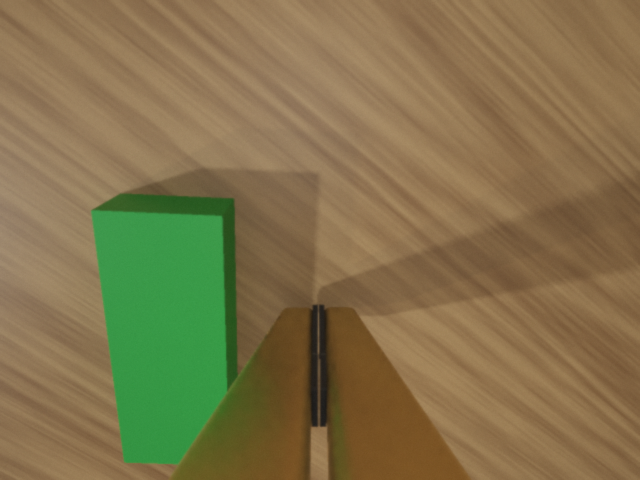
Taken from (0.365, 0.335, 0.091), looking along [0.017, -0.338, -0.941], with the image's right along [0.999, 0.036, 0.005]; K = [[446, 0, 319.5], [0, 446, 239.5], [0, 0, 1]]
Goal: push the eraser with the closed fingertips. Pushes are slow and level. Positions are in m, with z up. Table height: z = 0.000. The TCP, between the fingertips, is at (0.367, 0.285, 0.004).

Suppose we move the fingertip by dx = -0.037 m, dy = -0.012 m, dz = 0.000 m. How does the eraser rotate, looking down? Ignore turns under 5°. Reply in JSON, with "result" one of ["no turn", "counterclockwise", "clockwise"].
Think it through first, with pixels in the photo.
The push goes from (318, 319) to (155, 362).
In the photo, it goes mostly left.
The center of mass is at (177, 335). Projected to the push's height, it's at (179, 330).
The push's line passes below the center of mass.
Pushing left, below the center of mass, turns it clockwise.
Answer: {"result": "clockwise"}
